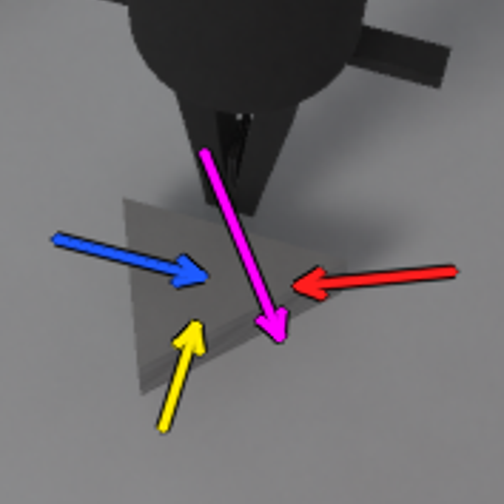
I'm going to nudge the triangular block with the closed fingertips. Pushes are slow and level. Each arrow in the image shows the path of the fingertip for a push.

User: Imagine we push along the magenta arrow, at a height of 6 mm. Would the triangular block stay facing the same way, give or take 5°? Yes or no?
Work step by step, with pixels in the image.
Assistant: The push goes from (204, 153) to (279, 336).
In the image, it goes mostly down.
The center of mass is at (203, 290). Projected to the push's height, it's at (203, 300).
The push's line passes right of the center of mass.
Pushing down, right of the center of mass, turns it clockwise.
Answer: No
